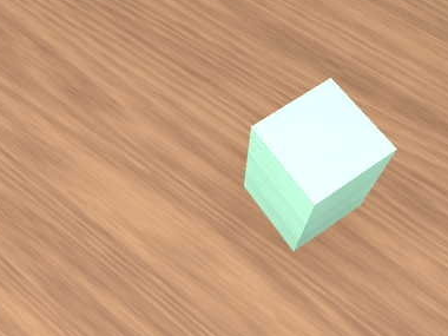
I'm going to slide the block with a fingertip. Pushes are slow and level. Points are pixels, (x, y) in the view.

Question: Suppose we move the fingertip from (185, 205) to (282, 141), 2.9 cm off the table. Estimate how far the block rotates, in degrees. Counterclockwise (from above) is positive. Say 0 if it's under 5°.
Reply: -48
